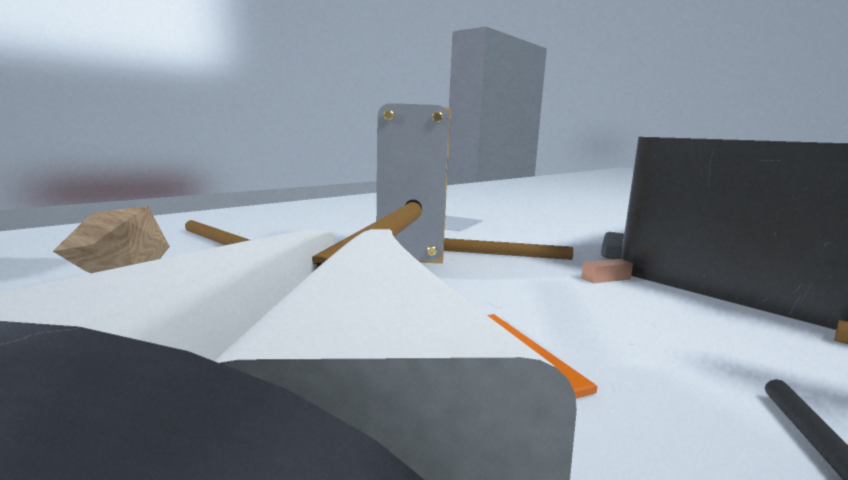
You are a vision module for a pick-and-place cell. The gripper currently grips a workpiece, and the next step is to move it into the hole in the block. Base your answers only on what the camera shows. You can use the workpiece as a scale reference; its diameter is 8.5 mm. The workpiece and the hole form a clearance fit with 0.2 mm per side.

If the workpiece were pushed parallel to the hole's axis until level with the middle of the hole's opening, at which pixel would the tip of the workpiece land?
(414, 208)

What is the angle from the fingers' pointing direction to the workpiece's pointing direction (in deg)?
11

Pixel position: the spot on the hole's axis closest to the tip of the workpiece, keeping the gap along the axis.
(411, 211)

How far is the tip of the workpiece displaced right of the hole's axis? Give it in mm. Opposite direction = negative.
+0.6

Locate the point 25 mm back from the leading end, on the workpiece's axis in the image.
(401, 218)

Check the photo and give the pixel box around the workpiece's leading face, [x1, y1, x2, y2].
[404, 202, 421, 219]

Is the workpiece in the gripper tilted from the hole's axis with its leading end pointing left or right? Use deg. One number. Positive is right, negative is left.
+7

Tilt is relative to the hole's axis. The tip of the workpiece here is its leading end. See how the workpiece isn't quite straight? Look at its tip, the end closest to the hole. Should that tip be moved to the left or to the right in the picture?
Left

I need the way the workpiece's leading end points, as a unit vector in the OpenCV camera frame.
[0.17, -0.19, 0.97]

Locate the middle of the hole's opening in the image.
(413, 208)

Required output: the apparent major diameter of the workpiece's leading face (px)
18

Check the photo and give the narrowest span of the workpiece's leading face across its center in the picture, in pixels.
17

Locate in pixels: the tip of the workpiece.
(412, 211)

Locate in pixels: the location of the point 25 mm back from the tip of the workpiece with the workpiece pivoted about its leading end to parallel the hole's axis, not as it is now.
(408, 221)

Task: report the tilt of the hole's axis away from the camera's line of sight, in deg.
11

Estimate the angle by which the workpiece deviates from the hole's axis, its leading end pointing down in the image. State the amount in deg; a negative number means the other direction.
+2

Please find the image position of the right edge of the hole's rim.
(421, 208)
